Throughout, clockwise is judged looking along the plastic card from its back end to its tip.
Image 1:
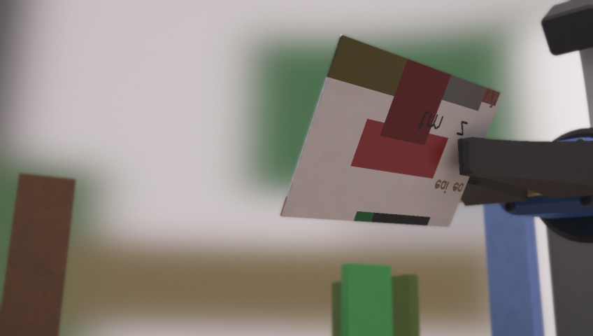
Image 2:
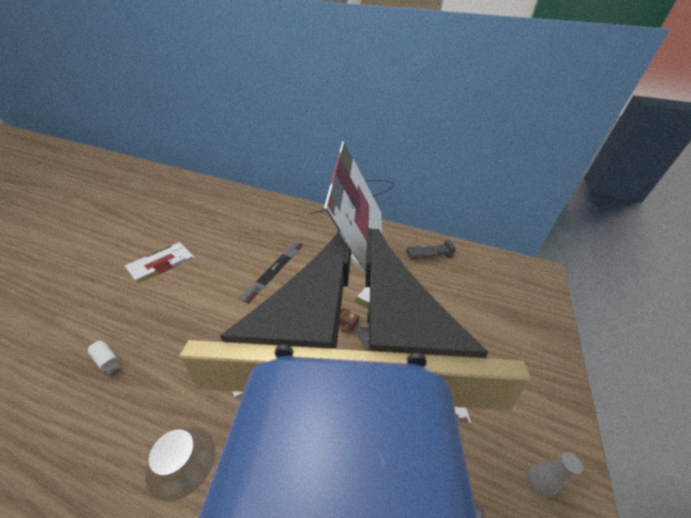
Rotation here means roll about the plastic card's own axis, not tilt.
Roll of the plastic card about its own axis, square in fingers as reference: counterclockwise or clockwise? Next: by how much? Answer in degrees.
Counterclockwise, 28°
